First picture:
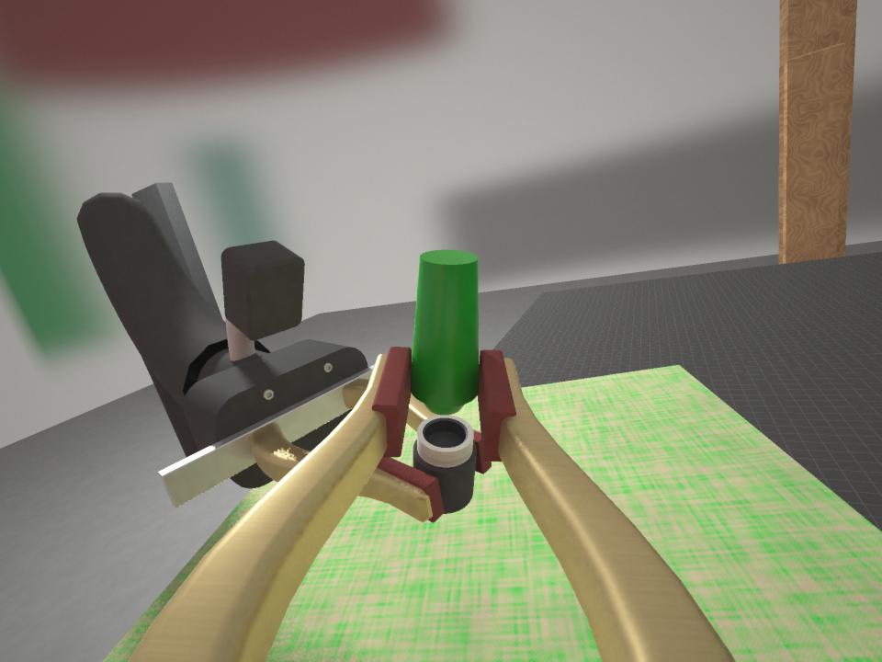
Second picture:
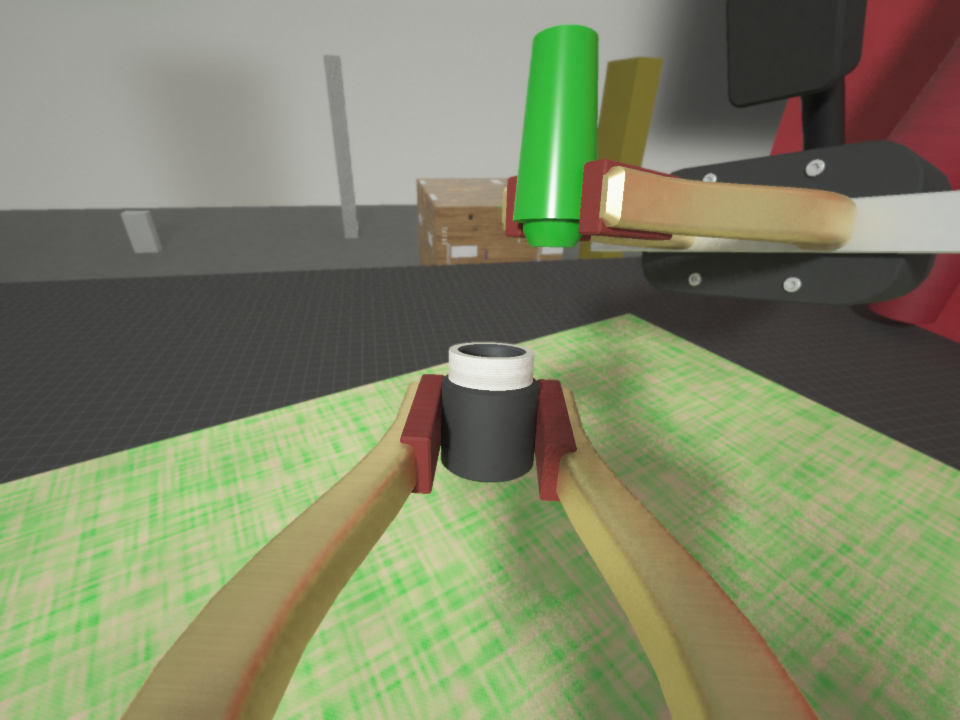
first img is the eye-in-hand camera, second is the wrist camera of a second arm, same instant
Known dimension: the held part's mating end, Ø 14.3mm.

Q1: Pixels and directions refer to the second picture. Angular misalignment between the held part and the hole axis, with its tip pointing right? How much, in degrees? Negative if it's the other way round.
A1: 1
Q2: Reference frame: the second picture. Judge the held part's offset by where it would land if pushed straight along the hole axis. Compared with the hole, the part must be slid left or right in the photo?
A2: Left
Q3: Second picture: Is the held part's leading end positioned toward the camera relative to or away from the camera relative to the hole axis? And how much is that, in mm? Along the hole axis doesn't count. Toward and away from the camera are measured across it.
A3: away, 10 mm
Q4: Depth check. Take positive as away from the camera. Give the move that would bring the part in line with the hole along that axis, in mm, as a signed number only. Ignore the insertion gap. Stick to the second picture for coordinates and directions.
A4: -10
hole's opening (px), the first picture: [445, 432]
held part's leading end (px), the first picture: [443, 404]
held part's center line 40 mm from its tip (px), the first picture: [448, 267]
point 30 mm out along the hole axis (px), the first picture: [448, 357]
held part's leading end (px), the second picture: [552, 246]
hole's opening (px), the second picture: [491, 350]
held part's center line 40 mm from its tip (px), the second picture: [564, 55]
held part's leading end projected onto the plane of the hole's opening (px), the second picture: [545, 345]
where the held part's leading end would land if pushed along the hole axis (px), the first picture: [441, 466]
